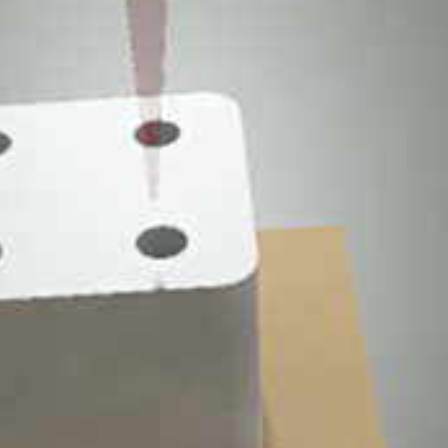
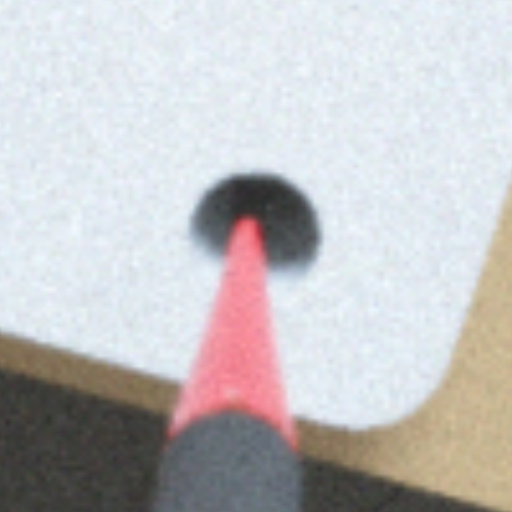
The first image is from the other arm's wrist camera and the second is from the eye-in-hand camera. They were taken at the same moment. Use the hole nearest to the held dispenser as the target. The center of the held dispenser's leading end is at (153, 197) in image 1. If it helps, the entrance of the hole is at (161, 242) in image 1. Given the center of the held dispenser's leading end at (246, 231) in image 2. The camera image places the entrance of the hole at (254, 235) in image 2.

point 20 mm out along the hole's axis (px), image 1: (154, 145)
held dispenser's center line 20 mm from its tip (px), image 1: (149, 95)
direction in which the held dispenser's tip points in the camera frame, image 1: [0.03, 0.85, 0.52]
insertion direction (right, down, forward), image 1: [0.06, 0.83, 0.56]
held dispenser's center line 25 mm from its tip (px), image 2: (238, 343)
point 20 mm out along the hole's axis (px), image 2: (235, 331)
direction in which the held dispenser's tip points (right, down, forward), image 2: [0.08, -0.44, 0.89]
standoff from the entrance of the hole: 0.75 cm
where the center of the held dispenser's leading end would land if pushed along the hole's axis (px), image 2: (253, 198)
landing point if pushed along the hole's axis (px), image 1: (156, 232)
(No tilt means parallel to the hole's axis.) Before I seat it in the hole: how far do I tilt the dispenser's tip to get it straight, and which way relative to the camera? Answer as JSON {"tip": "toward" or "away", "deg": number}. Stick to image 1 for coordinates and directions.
{"tip": "away", "deg": 3}
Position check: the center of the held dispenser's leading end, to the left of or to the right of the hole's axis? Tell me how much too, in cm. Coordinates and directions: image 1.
left, 0.08 cm
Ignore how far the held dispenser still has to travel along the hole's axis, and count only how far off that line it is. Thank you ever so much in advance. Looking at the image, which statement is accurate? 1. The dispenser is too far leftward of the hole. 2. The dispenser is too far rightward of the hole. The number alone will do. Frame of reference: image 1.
1
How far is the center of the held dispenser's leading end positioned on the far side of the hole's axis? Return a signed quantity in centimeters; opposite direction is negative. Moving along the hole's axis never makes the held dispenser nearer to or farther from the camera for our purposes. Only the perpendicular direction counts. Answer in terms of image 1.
0.26
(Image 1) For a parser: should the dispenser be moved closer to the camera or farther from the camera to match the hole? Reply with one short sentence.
It should be moved closer to the camera.
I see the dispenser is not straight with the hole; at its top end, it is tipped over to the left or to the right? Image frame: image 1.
It is tipped to the right.
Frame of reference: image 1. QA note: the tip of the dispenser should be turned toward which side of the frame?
Right
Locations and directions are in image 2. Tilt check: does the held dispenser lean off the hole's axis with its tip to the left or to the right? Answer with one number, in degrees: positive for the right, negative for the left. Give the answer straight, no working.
-2
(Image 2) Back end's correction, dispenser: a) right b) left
b
